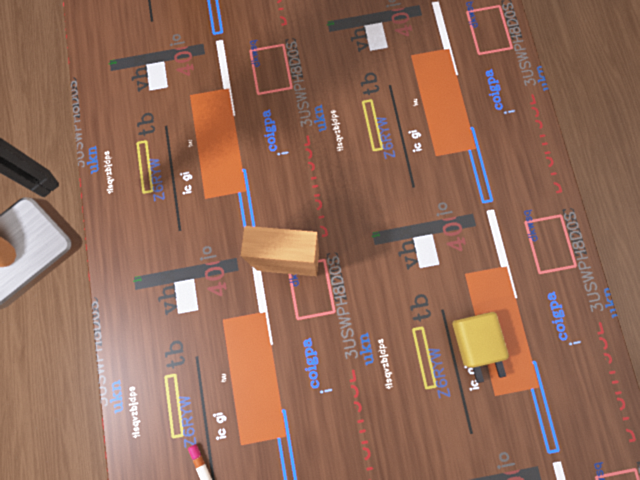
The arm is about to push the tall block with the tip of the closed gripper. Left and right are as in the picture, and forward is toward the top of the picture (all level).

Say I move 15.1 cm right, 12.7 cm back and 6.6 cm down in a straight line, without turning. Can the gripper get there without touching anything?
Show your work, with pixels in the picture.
Path of the gripper's tip: (45, 183) to (229, 333)
Height above the table: 9.6 cm to 3.0 cm
Nothing is in the way.
Answer: Yes
